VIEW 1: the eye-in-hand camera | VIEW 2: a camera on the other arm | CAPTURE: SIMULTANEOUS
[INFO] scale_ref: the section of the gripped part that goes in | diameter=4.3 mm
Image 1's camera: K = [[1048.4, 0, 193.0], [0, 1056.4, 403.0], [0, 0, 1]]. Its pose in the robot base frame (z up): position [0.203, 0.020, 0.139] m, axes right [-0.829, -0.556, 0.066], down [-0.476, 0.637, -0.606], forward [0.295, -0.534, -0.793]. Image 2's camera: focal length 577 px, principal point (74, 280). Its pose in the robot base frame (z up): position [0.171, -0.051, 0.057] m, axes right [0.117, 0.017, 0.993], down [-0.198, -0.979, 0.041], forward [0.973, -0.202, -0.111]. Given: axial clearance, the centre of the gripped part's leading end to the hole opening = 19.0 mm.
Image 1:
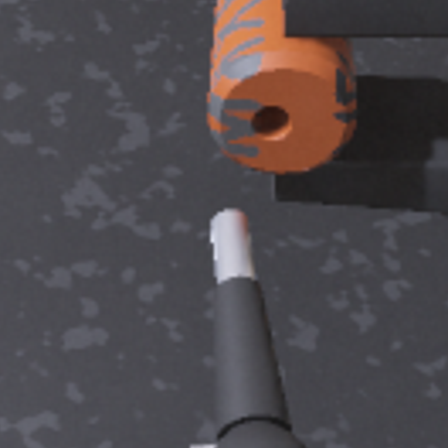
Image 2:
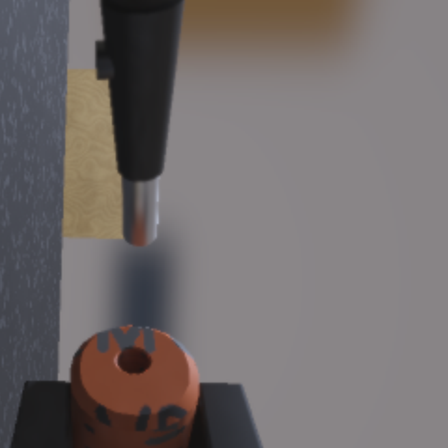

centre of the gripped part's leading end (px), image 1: (229, 223)
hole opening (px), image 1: (271, 123)
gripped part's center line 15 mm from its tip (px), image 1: (241, 323)
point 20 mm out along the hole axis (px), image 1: (269, 230)
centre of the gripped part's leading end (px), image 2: (139, 234)
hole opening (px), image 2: (133, 360)
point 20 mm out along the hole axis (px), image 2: (141, 251)
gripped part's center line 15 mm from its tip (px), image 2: (140, 134)
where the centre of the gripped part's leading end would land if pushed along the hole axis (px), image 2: (132, 336)
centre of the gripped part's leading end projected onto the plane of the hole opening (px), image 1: (235, 121)
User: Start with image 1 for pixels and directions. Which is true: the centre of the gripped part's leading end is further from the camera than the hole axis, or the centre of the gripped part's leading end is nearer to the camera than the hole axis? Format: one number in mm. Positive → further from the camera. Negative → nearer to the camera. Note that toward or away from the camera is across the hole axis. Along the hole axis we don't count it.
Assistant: -0.1
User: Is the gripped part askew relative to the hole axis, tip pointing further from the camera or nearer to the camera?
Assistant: nearer
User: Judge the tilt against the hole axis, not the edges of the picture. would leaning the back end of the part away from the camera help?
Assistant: no
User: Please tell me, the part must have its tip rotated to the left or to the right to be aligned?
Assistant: To the right.
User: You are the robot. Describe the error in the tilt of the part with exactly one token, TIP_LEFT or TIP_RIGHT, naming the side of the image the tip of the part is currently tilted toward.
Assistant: TIP_LEFT
